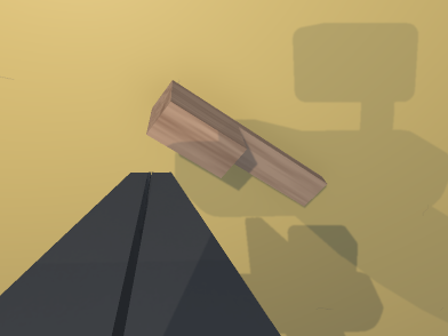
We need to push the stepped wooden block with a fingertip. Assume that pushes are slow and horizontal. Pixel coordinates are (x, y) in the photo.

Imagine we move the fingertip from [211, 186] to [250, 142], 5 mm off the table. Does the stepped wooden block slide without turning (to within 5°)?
No.
